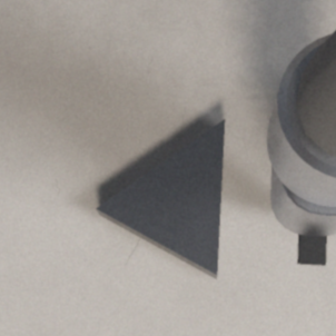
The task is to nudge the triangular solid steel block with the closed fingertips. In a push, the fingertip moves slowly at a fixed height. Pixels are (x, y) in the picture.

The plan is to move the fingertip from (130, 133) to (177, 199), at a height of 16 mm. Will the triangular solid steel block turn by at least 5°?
No.
